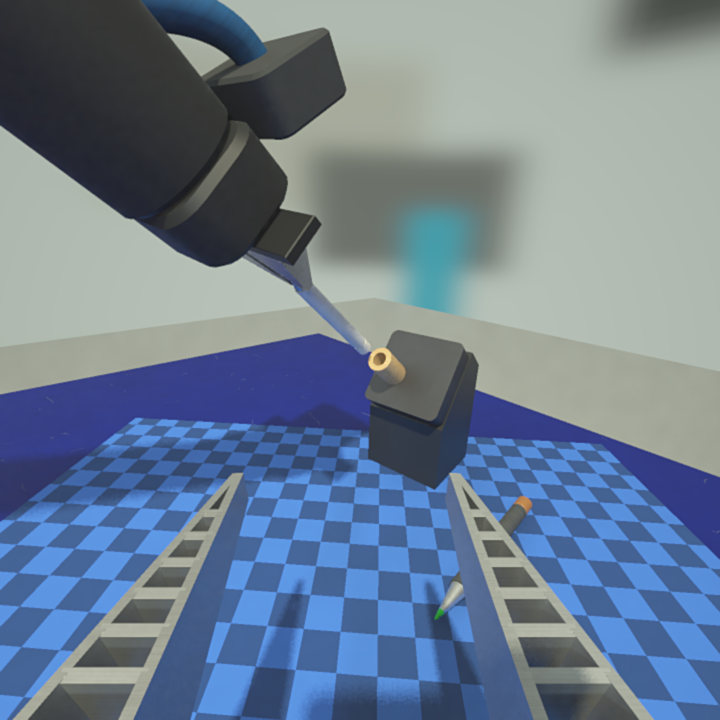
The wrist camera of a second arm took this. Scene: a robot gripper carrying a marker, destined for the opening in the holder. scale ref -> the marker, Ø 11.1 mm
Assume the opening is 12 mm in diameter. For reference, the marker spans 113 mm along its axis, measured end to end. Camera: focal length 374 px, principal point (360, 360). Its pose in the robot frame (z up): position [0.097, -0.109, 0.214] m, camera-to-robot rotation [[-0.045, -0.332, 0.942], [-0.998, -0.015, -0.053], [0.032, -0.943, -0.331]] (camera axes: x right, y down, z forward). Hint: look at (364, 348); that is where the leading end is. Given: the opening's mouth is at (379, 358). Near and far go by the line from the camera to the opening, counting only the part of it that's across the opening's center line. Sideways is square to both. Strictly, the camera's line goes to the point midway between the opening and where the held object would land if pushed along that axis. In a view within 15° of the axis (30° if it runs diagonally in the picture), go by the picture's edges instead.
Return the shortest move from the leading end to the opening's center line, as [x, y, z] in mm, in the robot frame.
[-6.9, -6.5, -1.3]

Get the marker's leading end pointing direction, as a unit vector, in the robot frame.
[0.62, -0.47, -0.63]

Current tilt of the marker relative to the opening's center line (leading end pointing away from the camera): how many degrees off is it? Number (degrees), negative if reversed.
+2

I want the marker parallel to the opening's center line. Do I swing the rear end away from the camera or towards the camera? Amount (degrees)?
2° away

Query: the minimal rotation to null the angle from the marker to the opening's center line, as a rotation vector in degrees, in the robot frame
[-1, 1, -2]

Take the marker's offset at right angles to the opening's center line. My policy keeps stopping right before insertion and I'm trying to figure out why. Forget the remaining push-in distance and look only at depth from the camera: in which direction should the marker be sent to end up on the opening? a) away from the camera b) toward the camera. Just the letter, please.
b

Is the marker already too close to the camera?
No
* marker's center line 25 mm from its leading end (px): (350, 334)
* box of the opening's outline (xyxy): [372, 352, 386, 365]
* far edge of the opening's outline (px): (375, 354)
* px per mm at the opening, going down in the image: 1.2
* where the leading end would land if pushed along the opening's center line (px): (370, 354)
